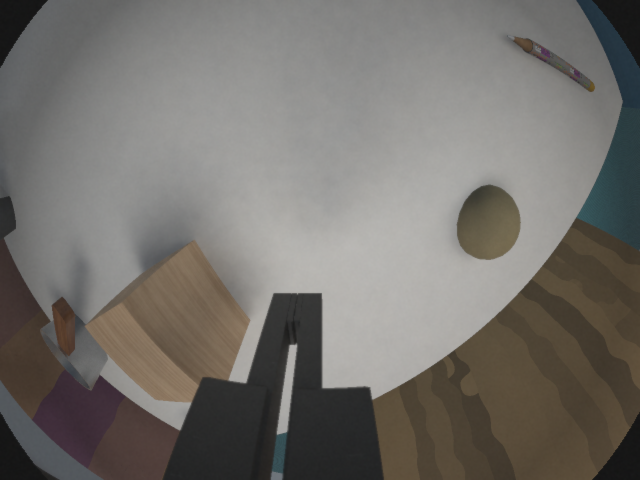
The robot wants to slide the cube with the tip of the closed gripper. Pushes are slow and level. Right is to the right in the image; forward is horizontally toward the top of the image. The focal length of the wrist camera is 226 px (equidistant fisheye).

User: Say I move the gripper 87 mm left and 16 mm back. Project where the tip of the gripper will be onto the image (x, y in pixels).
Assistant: (143, 313)

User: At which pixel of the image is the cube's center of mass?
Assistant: (167, 326)

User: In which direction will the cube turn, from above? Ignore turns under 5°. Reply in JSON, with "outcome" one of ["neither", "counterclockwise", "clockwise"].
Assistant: {"outcome": "counterclockwise"}

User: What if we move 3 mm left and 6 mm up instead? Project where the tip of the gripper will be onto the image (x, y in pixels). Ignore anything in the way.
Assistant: (288, 313)

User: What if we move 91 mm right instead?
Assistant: (494, 293)
